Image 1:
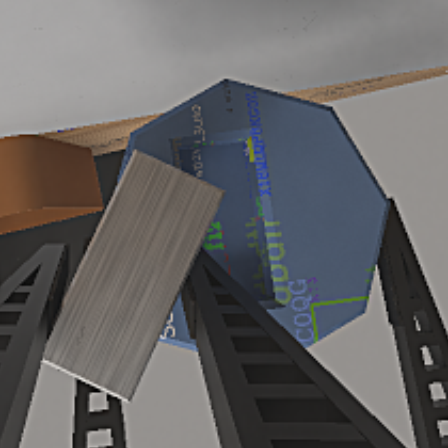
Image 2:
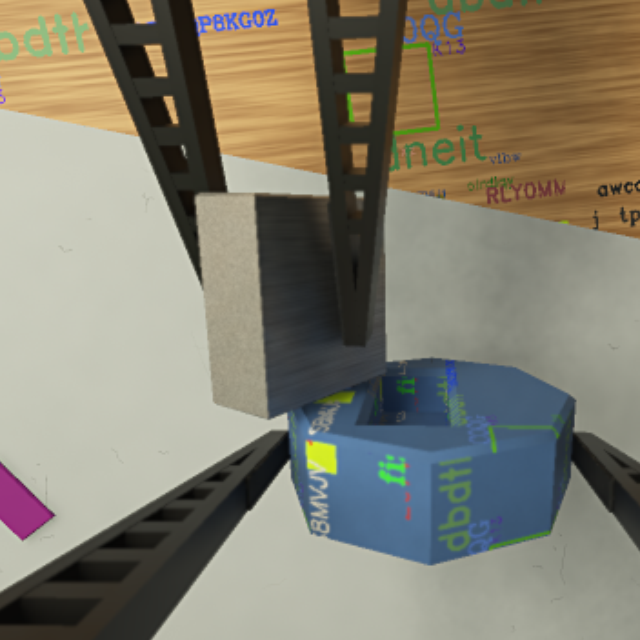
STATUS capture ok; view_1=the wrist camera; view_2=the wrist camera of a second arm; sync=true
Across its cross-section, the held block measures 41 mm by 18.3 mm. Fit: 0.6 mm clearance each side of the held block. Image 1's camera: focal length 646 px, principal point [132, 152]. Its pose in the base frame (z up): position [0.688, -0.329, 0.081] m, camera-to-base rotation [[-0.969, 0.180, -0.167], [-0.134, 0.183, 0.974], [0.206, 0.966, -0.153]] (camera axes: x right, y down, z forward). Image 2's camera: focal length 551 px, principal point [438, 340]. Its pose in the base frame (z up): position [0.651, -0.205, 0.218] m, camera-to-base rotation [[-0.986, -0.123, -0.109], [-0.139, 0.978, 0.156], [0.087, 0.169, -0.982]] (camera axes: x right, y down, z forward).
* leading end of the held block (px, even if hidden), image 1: [129, 257]
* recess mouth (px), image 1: [227, 222]
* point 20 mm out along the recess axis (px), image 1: [241, 222]
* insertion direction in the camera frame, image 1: [-0.01, 0.10, 1.00]
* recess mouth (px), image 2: [411, 392]
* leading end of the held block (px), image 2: [307, 388]
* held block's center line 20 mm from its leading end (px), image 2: [303, 310]
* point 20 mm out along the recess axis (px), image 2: [411, 317]
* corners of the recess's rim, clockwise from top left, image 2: [381, 369], [447, 370], [451, 422], [364, 422]
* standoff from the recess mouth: 3 mm
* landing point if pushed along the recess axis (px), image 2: [308, 398]
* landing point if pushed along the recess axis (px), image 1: [129, 256]

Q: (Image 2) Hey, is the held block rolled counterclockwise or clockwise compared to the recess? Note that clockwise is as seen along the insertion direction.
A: clockwise

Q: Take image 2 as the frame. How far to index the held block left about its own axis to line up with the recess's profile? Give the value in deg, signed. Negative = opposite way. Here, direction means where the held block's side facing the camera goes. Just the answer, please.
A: -33

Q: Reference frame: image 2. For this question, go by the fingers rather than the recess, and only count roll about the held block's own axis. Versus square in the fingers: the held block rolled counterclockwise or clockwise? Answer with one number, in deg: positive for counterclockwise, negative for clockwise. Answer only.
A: -25

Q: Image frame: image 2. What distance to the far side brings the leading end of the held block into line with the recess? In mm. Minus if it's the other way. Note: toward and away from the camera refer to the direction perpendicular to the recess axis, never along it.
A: 2

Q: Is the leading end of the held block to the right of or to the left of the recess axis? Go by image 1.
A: left

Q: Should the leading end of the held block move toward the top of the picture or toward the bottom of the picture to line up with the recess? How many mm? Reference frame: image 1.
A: 9 mm up

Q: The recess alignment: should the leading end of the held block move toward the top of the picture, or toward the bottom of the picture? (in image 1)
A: up
